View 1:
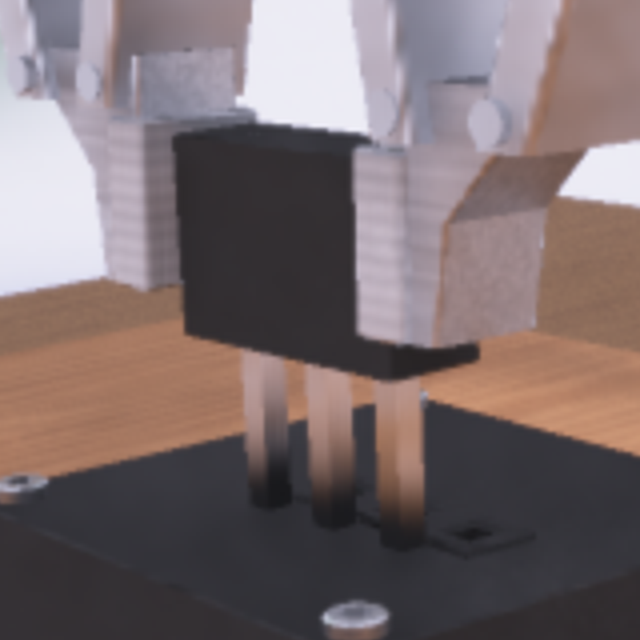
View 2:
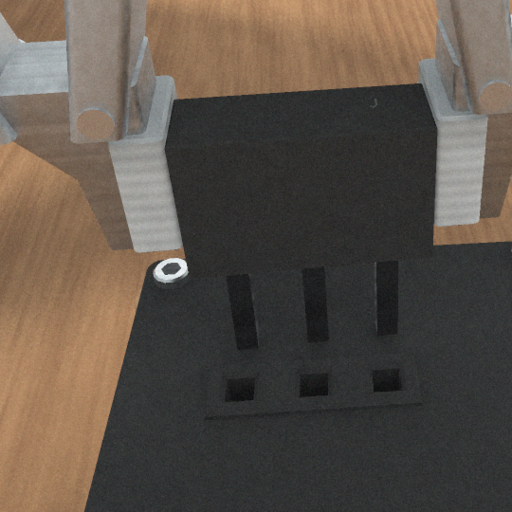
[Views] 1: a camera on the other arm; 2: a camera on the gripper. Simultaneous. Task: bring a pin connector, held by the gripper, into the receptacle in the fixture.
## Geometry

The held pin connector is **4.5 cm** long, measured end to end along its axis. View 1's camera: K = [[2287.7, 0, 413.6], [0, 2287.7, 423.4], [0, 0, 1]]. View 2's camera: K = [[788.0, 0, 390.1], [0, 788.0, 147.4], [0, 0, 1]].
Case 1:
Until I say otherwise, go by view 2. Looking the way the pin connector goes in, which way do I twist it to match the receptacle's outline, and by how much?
Clockwise, 3.0°
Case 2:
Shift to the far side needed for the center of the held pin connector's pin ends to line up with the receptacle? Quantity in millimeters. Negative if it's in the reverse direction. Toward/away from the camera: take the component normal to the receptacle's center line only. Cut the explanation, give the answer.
-10
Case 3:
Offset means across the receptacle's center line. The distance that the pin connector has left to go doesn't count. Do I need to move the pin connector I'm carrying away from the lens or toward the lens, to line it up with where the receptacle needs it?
I need to move it toward the lens.
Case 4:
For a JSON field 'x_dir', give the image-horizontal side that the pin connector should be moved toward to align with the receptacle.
left
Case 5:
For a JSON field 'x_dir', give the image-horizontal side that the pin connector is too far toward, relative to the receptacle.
right
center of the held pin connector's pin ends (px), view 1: (335, 524)
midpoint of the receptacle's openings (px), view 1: (407, 508)
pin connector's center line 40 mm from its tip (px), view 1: (319, 184)
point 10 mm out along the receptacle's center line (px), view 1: (404, 427)
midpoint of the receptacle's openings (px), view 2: (313, 381)
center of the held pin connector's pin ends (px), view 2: (318, 334)
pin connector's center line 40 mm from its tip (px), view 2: (303, 142)
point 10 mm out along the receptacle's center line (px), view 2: (310, 339)
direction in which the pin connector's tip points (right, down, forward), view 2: [0.00, 0.83, 0.55]
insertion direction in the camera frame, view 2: [0.00, 0.83, 0.55]
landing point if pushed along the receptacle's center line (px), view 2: (318, 334)
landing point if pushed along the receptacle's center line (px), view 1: (335, 525)
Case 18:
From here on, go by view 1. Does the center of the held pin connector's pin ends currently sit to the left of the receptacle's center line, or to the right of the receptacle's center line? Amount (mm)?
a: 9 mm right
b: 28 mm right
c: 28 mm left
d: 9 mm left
d
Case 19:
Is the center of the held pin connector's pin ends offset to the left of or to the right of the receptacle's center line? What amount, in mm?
left, 9 mm
